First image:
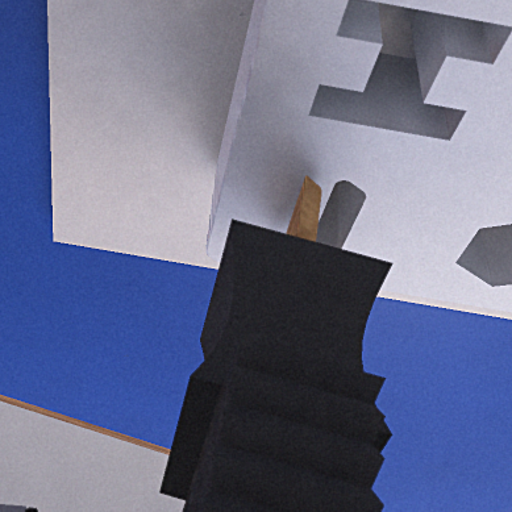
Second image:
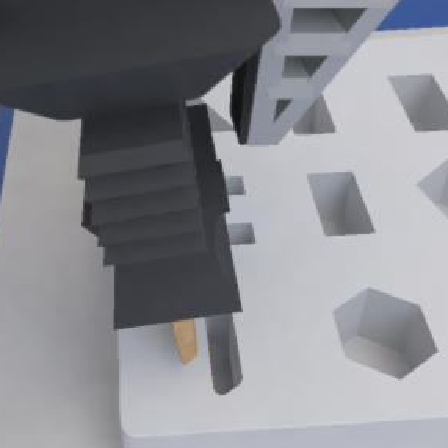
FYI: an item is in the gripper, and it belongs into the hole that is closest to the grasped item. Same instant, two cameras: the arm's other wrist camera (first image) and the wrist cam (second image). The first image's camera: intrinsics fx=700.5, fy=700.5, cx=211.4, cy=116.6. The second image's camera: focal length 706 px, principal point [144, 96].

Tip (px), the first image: [300, 218]
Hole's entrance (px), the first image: [335, 223]
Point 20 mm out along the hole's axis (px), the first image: [339, 333]
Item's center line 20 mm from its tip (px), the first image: [285, 319]
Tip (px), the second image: [187, 324]
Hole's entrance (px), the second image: [222, 341]
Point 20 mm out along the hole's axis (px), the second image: [224, 277]
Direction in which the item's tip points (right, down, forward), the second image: [0.18, 0.83, 0.53]
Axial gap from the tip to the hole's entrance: 2 mm
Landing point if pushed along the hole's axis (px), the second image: [187, 331]
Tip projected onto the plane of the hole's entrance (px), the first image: [301, 207]

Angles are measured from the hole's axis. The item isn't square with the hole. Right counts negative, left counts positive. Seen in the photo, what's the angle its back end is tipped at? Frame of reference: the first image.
5.3°

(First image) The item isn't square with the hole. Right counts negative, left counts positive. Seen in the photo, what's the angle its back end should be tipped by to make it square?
-5.3°

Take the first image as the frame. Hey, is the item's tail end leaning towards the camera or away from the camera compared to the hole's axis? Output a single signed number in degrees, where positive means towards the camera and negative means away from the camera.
8.4

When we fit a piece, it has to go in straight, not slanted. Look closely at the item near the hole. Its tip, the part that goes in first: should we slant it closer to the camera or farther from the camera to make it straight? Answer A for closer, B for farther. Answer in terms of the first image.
A

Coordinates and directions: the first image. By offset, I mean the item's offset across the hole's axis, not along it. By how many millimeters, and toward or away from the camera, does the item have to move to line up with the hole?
4 mm away from the camera.

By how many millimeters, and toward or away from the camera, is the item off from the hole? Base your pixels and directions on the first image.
4 mm toward the camera.

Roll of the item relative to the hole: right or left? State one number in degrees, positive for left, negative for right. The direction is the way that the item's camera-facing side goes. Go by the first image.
0.0
